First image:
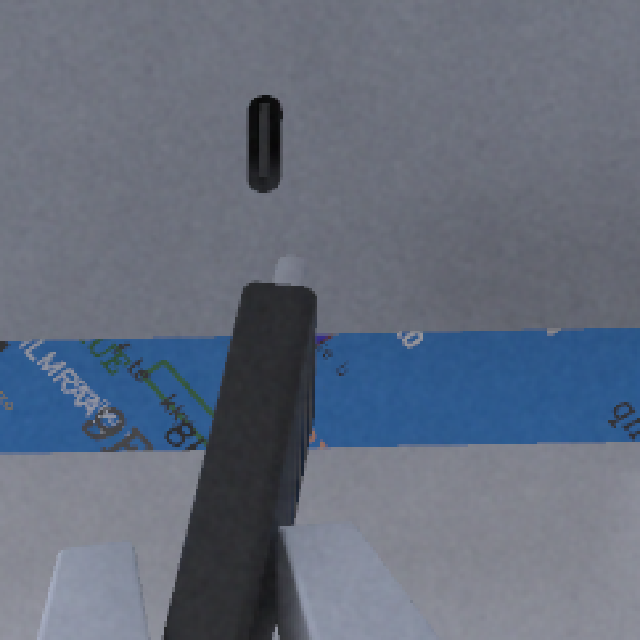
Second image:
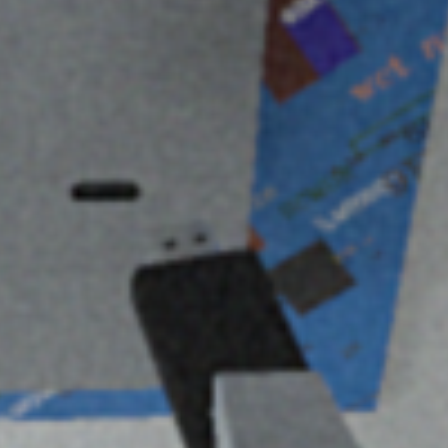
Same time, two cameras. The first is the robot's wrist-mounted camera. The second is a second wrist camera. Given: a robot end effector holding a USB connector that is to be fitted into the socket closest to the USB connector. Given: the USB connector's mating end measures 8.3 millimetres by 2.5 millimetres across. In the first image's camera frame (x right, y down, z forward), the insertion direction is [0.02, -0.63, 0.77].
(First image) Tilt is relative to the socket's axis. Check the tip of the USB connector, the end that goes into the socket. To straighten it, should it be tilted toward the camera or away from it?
Away from it
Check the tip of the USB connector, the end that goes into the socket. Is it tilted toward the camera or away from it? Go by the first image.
Toward the camera
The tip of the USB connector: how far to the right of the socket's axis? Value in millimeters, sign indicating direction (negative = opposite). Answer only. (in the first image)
+1.1
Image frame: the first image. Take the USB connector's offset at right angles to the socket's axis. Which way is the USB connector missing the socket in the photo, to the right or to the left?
It's missing it to the right.
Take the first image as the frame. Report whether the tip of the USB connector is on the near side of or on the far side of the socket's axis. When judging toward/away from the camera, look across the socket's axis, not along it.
far side
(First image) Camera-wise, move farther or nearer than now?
Nearer
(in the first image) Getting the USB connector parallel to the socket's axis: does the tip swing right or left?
left
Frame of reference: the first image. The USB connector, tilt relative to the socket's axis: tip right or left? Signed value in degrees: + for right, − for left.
+12
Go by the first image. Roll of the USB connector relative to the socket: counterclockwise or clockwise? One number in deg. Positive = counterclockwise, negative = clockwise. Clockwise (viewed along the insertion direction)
0
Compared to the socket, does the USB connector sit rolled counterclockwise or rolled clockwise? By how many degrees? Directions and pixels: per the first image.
0°
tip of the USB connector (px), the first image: (292, 292)
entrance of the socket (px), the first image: (264, 144)
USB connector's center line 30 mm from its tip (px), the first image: (234, 573)
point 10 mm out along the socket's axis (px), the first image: (269, 200)
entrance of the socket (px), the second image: (105, 192)
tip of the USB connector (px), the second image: (175, 229)
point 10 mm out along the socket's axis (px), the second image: (109, 239)
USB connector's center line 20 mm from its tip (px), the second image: (227, 358)
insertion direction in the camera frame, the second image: [-0.09, -0.71, 0.70]
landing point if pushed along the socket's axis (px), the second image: (169, 177)
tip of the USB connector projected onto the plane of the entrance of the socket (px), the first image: (286, 229)
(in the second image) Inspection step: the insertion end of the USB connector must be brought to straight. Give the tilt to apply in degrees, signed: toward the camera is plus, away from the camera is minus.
-12°
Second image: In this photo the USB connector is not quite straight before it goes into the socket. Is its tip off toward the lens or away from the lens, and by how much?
Toward the lens, 12°
